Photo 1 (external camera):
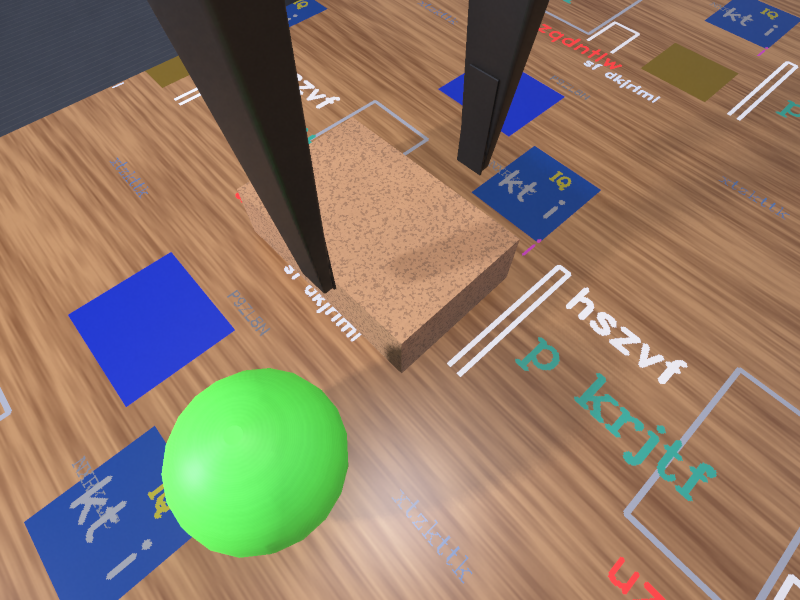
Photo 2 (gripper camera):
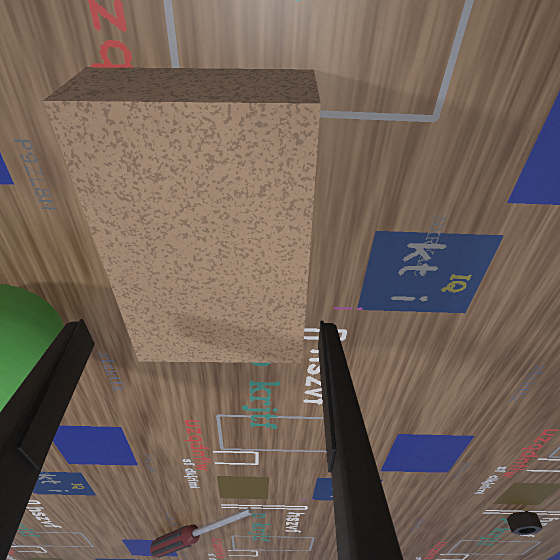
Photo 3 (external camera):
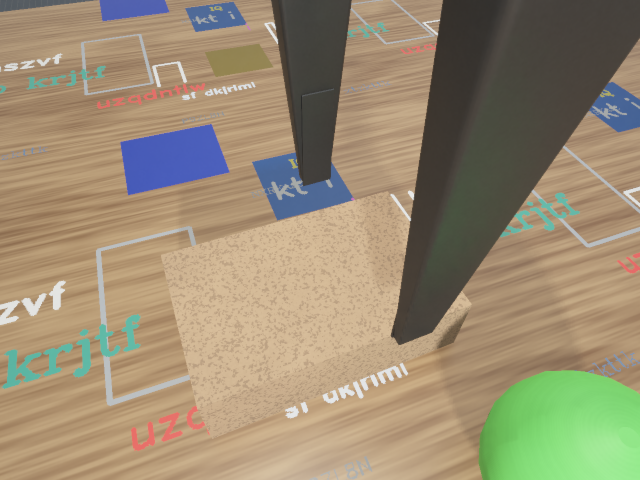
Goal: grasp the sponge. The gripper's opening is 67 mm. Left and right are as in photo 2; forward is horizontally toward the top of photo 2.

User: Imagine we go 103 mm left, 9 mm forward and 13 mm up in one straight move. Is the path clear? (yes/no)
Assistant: yes
